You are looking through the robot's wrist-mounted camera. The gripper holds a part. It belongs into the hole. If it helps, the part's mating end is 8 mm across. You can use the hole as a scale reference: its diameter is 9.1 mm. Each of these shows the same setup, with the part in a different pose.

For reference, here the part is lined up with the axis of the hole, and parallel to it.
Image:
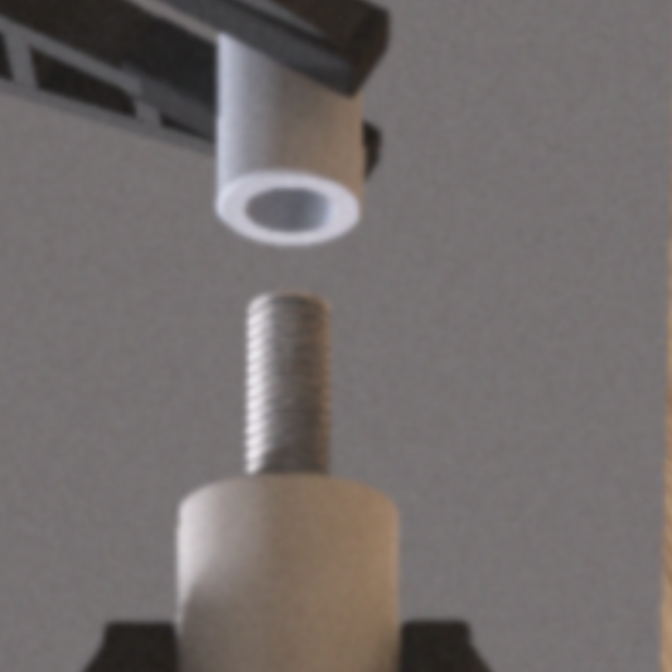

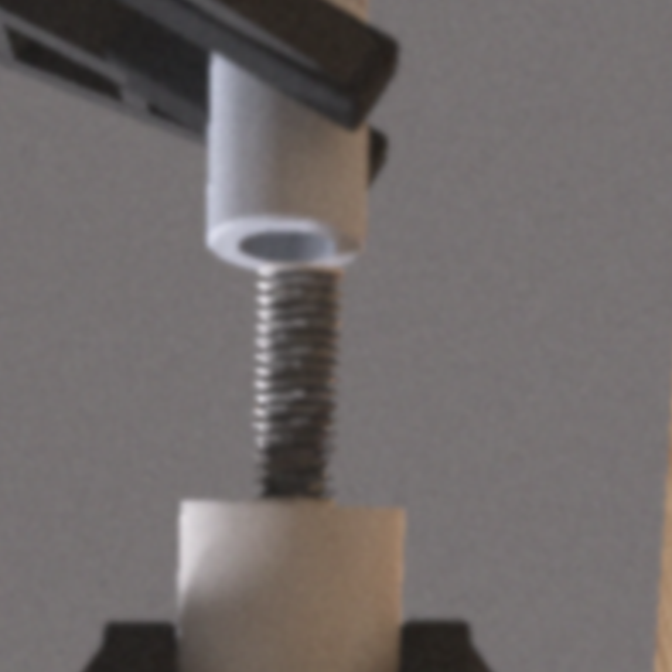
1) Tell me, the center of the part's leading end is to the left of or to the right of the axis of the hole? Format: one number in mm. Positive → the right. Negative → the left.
1.4

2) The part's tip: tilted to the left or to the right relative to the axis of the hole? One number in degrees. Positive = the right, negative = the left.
1

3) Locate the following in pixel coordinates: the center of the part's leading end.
x=301, y=268

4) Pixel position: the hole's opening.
x=286, y=247

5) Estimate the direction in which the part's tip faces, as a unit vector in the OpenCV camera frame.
[0.03, -1.00, 0.03]

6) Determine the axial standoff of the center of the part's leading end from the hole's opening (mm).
2.0

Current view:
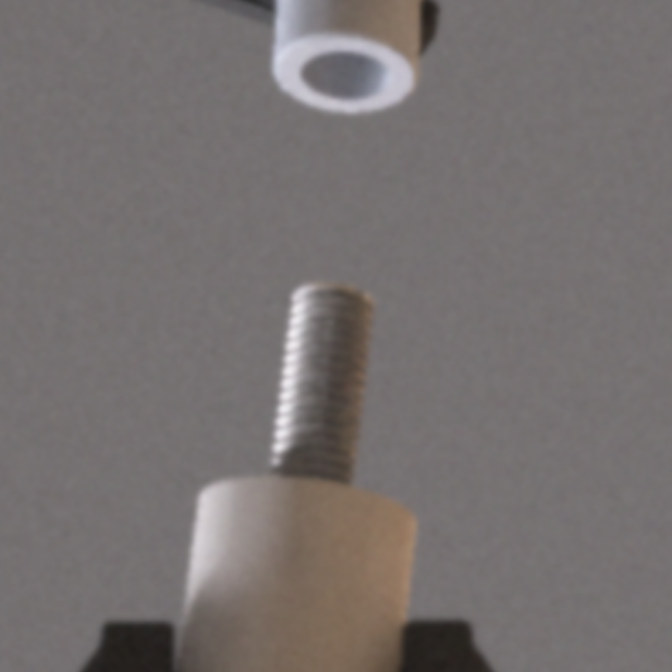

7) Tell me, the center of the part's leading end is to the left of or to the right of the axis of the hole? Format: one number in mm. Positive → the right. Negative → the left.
0.0

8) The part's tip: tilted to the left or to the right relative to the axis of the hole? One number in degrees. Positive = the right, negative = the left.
4

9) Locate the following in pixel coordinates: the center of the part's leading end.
x=334, y=298

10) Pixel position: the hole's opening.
x=345, y=76

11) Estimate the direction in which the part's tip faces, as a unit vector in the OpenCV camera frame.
[0.09, -0.94, 0.32]

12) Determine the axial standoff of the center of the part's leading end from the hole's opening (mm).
24.5

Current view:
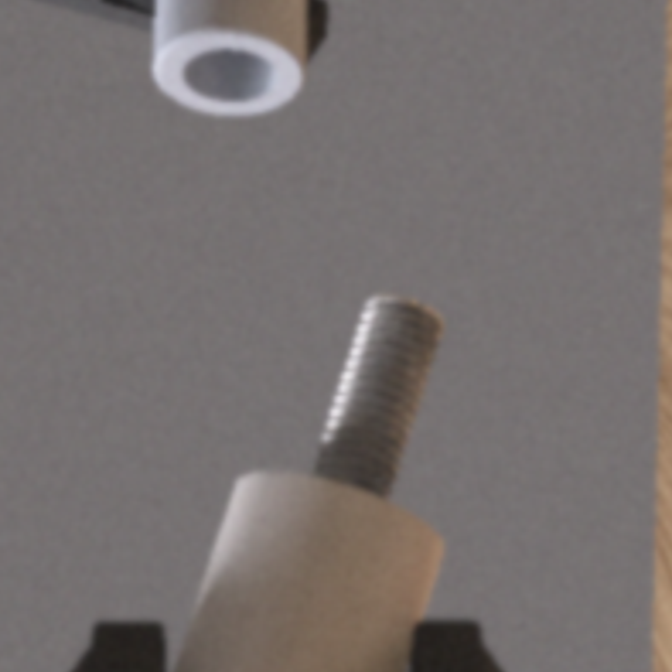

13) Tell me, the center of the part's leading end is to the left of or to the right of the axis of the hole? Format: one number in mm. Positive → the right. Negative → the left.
16.9

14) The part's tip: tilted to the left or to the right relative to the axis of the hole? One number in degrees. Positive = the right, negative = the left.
17

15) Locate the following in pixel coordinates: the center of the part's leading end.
x=407, y=313

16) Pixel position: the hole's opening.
x=230, y=76

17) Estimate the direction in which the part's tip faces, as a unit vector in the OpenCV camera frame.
[0.27, -0.90, 0.33]

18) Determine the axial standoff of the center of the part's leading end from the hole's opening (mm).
20.9

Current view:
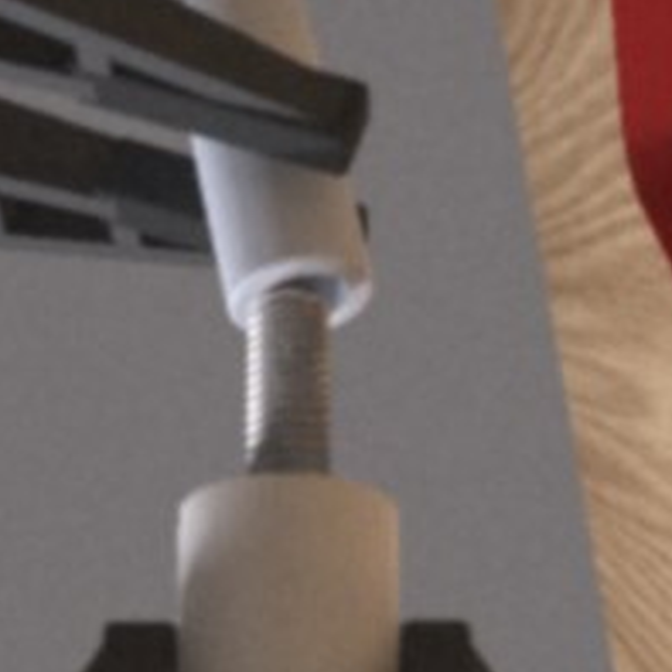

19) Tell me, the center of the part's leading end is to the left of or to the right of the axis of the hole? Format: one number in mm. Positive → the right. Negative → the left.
-1.4

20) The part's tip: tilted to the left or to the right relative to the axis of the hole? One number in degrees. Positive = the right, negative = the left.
12

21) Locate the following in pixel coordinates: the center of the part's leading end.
x=290, y=308

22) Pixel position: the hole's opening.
x=302, y=299

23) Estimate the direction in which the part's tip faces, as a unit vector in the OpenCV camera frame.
[-0.03, -0.92, 0.38]

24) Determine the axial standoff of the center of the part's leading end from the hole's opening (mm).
0.9

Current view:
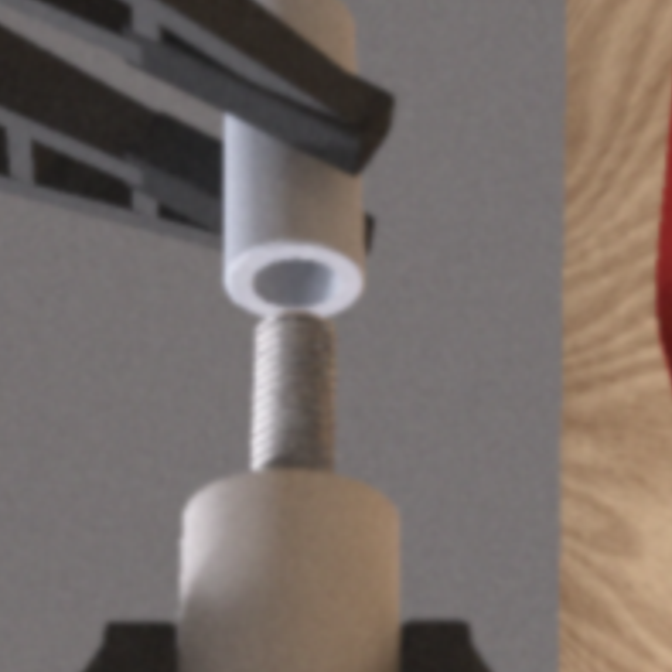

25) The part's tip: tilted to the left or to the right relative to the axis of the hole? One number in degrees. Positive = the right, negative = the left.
2

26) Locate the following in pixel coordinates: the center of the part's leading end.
x=297, y=330

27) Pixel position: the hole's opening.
x=295, y=283

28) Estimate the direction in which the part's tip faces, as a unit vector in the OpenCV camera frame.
[-0.02, -0.87, 0.49]

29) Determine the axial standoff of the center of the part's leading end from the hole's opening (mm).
8.6

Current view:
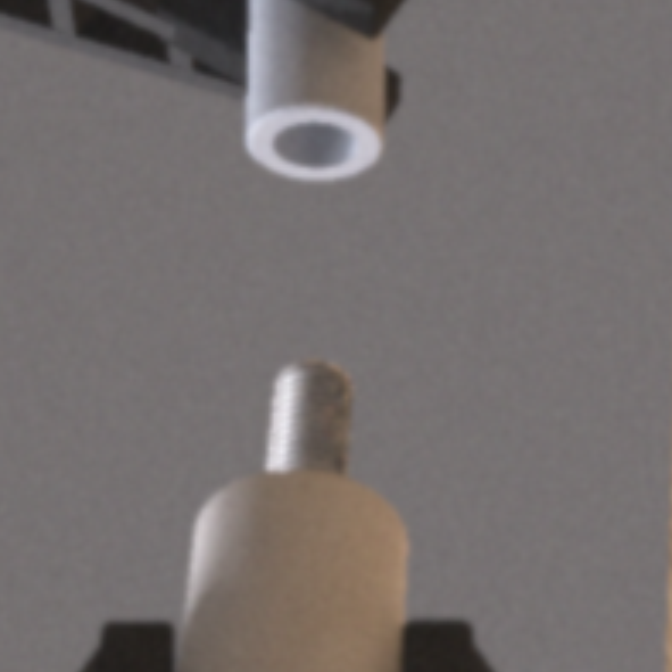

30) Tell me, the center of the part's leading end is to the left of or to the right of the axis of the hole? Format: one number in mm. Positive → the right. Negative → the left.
0.2

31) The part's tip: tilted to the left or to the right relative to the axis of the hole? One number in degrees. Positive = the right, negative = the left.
3

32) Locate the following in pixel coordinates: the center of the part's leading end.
x=315, y=386

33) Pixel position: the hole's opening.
x=315, y=145

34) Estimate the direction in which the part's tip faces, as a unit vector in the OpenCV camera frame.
[0.00, -0.72, 0.70]

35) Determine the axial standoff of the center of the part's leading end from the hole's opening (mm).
25.8

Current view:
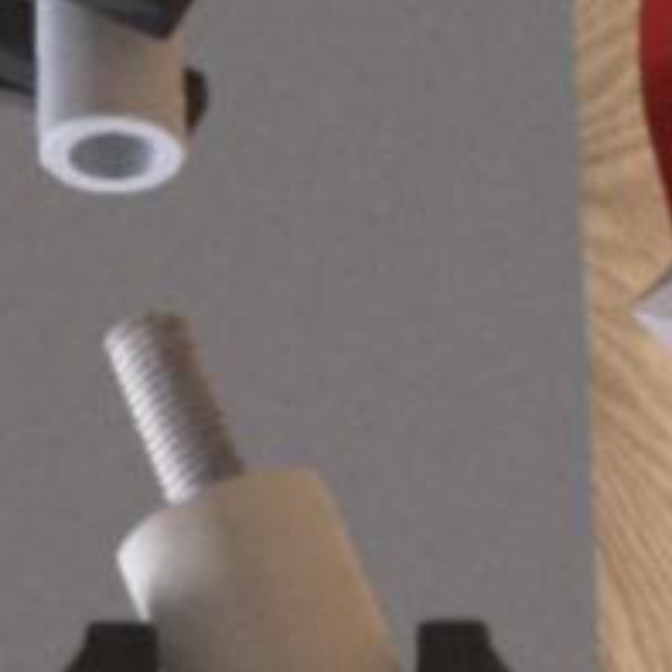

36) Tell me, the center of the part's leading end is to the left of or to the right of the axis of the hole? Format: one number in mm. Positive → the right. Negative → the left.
2.3

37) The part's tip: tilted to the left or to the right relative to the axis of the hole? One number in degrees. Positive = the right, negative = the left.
-17

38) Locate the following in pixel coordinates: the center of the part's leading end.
x=144, y=330

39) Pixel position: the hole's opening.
x=113, y=156

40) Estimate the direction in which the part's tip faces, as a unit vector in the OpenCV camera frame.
[-0.39, -0.86, 0.33]

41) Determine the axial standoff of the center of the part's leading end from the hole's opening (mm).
19.9
